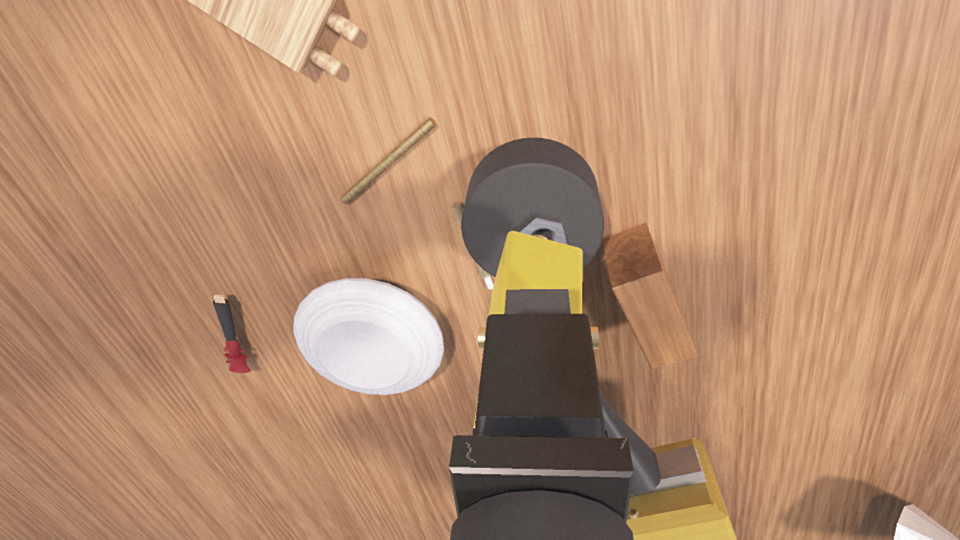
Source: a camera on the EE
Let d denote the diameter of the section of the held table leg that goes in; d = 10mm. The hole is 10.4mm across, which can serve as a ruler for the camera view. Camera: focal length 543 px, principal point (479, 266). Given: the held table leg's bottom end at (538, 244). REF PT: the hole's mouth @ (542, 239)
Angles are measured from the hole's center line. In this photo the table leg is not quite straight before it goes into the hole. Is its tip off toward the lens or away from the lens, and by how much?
Away from the lens, 6.4°
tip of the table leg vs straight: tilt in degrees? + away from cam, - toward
+6.4°
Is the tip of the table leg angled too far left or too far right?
Too far right
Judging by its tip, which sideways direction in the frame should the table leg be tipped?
Left
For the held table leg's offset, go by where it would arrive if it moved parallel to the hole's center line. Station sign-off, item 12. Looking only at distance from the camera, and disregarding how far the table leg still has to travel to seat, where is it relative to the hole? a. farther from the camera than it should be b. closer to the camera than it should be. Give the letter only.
b
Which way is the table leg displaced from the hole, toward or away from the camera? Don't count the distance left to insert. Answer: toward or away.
toward
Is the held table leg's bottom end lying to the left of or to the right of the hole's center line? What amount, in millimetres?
2.1 mm left
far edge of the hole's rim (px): (543, 249)
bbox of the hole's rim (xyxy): [531, 229, 554, 248]
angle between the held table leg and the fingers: 6.8°
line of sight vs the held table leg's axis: 26.1°
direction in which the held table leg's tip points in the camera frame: [0.13, -0.47, 0.87]
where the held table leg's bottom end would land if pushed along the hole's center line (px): (537, 220)
